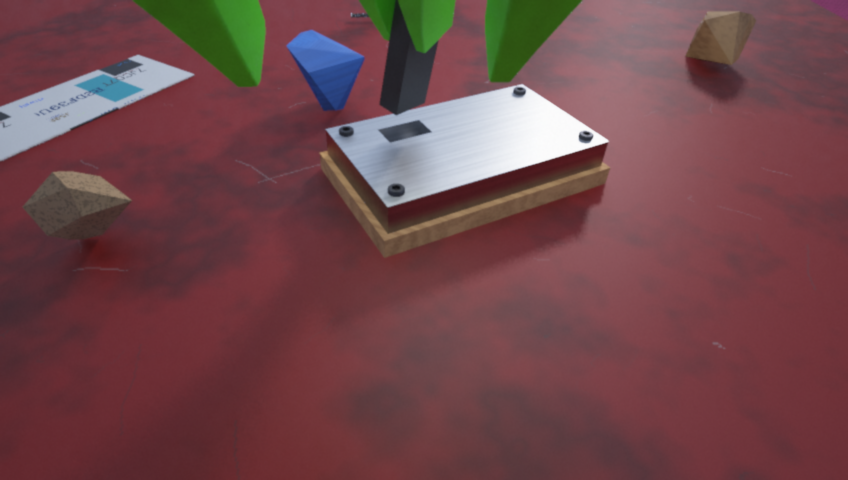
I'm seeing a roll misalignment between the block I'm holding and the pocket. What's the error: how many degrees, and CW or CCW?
21° CCW
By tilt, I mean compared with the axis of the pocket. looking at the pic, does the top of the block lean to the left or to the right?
right
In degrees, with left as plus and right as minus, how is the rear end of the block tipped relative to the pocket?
-9°
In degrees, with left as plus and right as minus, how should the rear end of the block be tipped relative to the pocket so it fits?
+9°
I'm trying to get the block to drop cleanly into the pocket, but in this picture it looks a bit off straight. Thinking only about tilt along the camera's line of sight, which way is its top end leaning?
Toward the camera
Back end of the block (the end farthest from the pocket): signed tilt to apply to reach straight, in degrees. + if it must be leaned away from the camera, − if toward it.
3°
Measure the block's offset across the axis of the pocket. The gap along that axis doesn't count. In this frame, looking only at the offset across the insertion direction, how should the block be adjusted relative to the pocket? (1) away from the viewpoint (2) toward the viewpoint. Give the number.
2
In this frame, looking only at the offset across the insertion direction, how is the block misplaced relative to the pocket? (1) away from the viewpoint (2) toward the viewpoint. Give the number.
1
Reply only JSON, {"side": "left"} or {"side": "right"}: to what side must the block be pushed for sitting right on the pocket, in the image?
{"side": "right"}
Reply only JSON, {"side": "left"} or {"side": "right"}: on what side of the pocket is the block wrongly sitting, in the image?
{"side": "left"}
